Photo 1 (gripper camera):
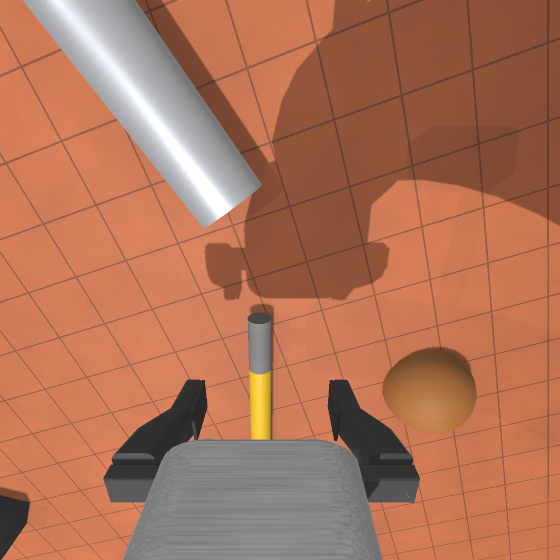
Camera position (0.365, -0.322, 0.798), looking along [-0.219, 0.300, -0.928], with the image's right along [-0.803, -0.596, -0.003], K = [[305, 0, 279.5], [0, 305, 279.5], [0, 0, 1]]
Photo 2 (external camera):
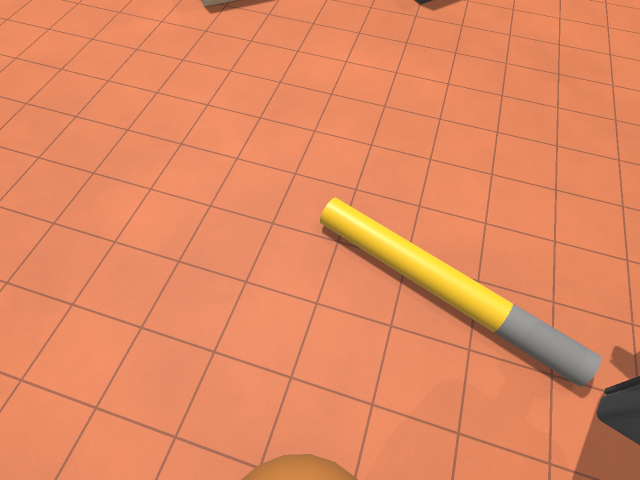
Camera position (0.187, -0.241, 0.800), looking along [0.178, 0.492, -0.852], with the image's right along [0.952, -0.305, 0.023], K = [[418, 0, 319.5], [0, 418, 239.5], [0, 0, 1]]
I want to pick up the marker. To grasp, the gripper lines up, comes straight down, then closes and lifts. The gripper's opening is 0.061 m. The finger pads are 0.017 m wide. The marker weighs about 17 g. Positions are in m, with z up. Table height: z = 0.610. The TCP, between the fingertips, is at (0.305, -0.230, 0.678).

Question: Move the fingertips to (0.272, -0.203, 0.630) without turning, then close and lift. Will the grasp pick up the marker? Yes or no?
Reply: No

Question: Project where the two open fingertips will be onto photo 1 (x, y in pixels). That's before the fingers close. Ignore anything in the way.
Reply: (242, 391) and (329, 391)
